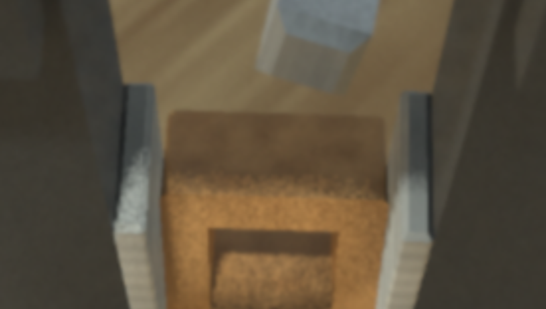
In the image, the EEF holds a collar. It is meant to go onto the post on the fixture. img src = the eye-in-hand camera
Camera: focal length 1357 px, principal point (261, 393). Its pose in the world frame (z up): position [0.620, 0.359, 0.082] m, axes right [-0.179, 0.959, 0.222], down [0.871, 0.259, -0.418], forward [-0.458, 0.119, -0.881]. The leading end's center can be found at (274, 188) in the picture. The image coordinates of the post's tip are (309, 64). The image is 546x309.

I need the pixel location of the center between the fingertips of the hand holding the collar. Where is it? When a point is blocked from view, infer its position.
(271, 281)

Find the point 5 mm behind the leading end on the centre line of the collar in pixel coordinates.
(273, 230)

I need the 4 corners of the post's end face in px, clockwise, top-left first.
(285, 33), (349, 52), (331, 93), (270, 75)

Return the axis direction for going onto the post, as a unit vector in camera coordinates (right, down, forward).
[0.18, -0.87, 0.46]

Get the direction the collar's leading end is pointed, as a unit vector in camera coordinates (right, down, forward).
[0.03, -0.81, 0.59]

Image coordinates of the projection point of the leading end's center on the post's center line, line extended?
(282, 189)

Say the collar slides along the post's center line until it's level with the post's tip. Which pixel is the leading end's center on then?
(301, 62)

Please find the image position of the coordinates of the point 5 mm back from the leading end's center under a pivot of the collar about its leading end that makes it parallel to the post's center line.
(264, 235)

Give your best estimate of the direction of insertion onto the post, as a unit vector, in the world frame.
[-1.00, 0.00, 0.00]

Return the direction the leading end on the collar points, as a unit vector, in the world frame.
[-0.98, -0.11, -0.17]

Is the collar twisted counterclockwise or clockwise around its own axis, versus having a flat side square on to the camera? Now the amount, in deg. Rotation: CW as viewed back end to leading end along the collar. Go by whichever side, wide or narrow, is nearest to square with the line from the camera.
0 deg

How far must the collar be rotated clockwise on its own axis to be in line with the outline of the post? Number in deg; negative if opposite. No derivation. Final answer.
13

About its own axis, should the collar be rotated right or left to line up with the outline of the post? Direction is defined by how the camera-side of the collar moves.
right

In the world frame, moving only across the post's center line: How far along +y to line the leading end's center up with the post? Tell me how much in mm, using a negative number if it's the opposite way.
0.7

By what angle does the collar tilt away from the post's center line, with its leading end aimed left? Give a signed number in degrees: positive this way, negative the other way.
8

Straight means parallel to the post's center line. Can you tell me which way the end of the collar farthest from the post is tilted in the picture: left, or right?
Right

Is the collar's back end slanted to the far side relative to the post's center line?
no
